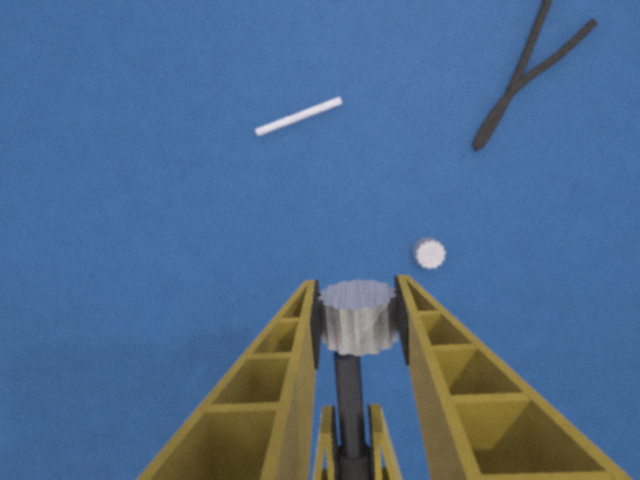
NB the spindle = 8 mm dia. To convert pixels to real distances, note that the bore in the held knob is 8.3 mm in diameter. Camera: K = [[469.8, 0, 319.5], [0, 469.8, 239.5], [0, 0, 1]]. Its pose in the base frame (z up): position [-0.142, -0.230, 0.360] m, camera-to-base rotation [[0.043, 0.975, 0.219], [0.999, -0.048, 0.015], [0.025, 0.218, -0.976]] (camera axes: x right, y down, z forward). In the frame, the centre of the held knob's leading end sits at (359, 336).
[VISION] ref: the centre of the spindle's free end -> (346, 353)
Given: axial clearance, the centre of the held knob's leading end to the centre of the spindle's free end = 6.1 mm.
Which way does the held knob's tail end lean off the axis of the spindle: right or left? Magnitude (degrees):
0°

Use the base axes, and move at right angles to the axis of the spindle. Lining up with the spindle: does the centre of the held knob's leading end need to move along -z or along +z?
-z

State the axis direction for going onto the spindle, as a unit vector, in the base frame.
[1.00, 0.04, -0.05]

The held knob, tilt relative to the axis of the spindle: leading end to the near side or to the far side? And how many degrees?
0°

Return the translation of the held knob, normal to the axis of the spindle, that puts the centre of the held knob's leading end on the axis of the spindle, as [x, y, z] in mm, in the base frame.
[0.1, -4.1, -1.7]

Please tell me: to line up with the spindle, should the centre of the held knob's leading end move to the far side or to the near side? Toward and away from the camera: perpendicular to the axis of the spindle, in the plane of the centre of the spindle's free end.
far side

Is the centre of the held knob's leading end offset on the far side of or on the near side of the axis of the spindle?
near side

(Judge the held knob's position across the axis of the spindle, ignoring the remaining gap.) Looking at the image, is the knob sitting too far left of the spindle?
No

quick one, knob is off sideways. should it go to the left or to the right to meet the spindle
to the left
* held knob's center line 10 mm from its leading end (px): (357, 304)
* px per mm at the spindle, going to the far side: 1.7
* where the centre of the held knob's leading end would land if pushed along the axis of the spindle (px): (361, 355)
